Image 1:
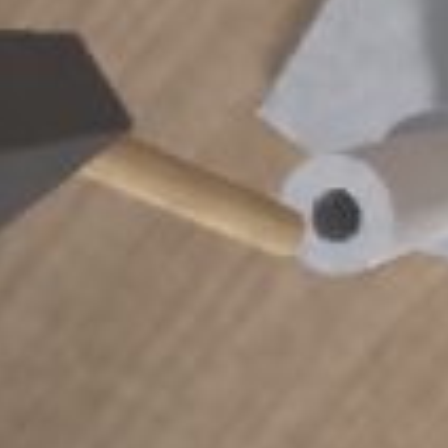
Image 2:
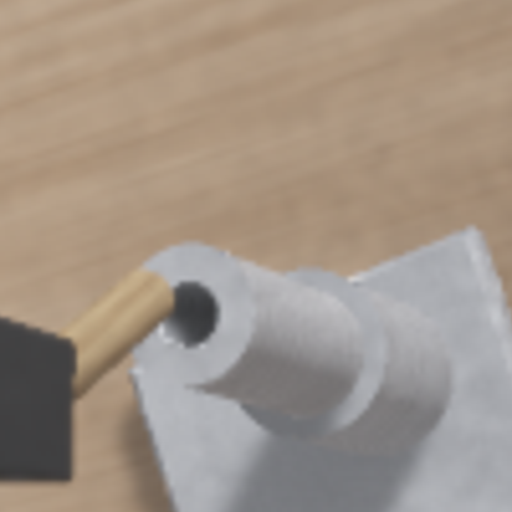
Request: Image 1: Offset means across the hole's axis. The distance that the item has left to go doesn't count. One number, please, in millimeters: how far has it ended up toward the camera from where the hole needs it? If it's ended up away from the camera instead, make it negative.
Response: -0.6 mm
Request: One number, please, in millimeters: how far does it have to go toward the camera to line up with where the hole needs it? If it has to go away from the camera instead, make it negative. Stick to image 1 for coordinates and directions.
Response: +0.6 mm
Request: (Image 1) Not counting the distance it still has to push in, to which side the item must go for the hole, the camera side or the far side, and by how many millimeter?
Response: To the camera side, 0.6 mm.
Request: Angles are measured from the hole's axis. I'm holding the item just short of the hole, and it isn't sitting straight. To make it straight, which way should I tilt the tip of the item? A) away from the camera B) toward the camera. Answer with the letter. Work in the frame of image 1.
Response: A
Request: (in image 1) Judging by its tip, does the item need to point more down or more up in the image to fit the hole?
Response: up
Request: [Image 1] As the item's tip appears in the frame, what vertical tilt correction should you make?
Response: Tip tilted up
